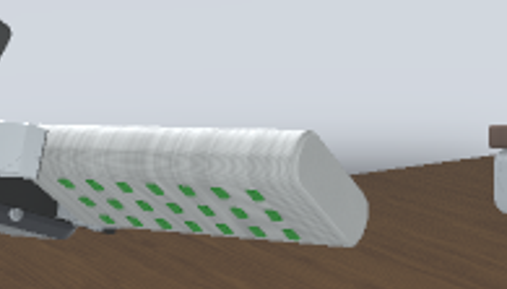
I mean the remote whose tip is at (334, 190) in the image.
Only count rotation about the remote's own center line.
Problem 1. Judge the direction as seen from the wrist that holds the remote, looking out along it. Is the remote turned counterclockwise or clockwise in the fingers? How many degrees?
counterclockwise, 19°
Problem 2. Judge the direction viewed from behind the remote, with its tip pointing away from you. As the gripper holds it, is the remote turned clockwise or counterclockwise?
counterclockwise
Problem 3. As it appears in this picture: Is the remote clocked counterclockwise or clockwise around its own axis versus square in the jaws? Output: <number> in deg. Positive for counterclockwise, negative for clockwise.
-19
